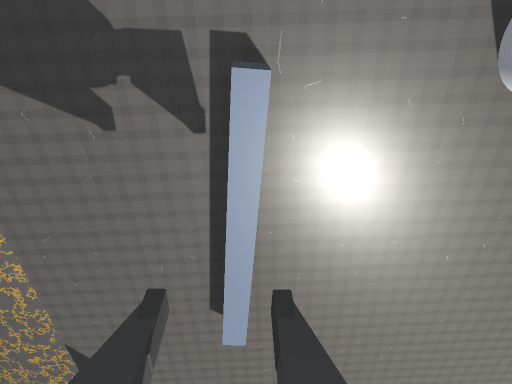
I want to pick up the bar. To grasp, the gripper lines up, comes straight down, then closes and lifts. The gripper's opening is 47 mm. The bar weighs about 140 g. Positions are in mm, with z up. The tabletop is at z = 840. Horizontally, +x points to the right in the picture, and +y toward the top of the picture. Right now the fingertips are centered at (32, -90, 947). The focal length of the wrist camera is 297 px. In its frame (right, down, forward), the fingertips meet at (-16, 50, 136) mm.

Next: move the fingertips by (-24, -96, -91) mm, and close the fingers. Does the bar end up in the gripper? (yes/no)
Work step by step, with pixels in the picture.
Open fingertips: (181, 293) and (234, 293)
Their height above the table: 16 mm
Way in: a finger hits the bar at (243, 313).
Answer: no
